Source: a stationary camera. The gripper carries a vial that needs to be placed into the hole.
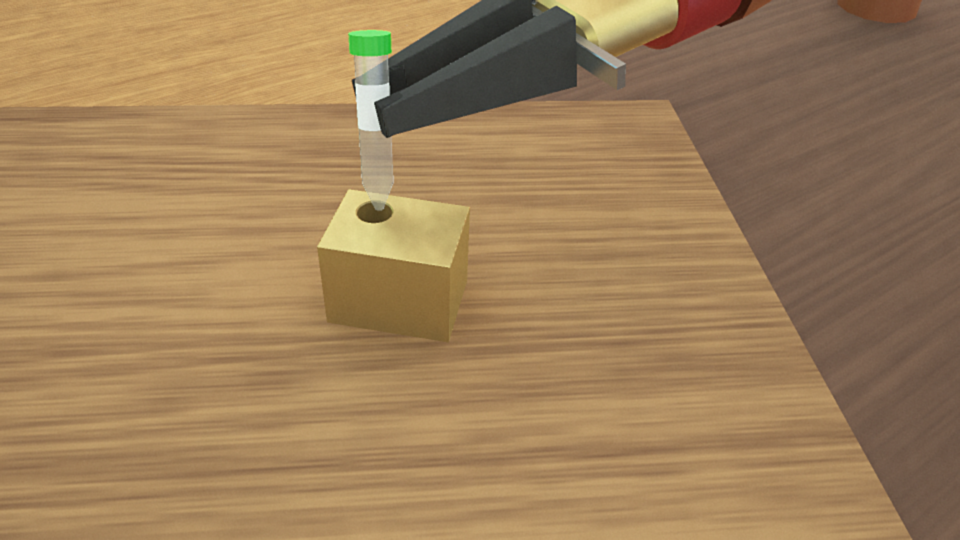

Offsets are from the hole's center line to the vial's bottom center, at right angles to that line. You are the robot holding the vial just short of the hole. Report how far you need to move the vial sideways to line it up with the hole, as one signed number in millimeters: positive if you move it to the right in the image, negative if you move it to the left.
-3 mm
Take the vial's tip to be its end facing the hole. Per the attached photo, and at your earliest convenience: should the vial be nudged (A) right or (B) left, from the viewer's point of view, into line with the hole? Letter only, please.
B
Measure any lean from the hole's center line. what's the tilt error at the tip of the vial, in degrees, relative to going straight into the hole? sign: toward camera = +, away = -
+16°
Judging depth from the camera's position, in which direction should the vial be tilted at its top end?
Toward the camera's position
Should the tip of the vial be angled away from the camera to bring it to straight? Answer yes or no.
yes
